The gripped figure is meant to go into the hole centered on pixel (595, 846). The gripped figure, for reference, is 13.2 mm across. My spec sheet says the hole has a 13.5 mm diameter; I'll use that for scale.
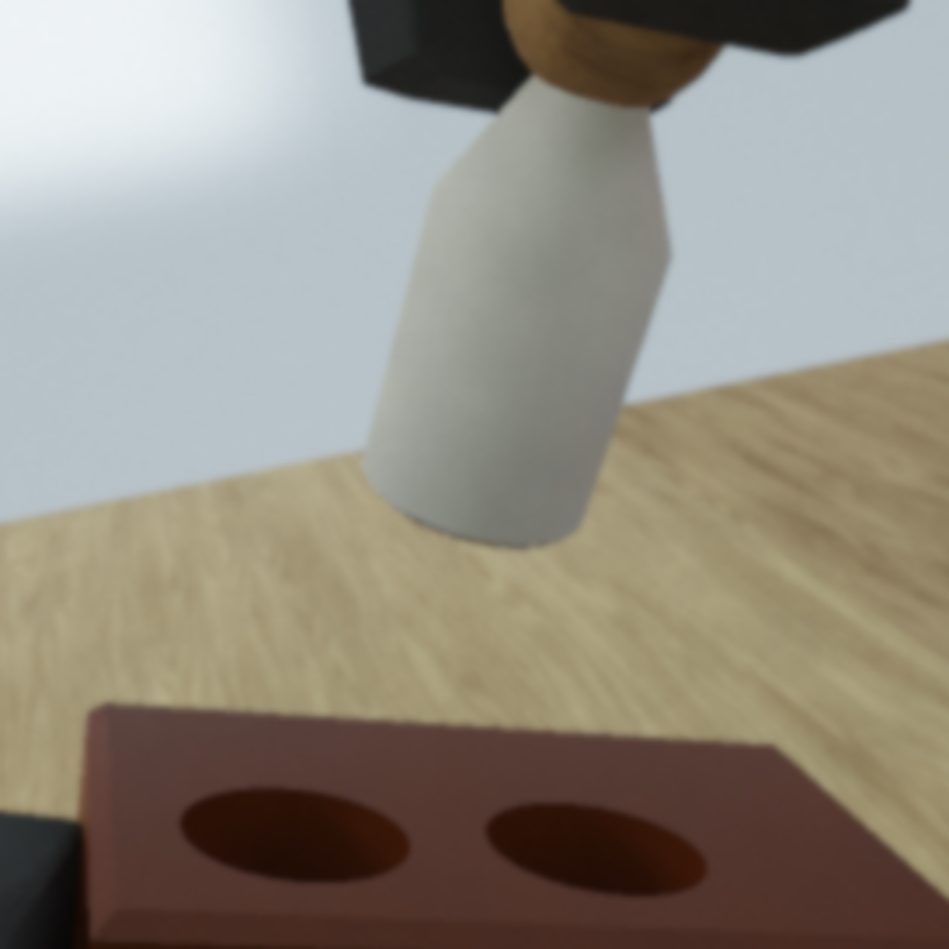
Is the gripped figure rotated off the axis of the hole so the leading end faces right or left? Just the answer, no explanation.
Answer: left

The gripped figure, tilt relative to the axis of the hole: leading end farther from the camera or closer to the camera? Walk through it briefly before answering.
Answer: If it were straight, the gripped figure would be seen about 79° from end-on
It's seen about 65° from end-on
Its back end leans 79 - 65 = 14° closer to the camera, so its leading end points farther from the camera
Answer: farther
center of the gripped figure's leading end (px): (471, 494)
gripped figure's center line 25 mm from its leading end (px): (598, 65)
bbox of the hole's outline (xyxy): [485, 802, 707, 896]
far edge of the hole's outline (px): (596, 806)
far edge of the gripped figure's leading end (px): (485, 454)
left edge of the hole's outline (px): (485, 827)
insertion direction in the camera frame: [-0.13, 0.97, 0.23]
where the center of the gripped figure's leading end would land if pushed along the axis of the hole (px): (423, 820)
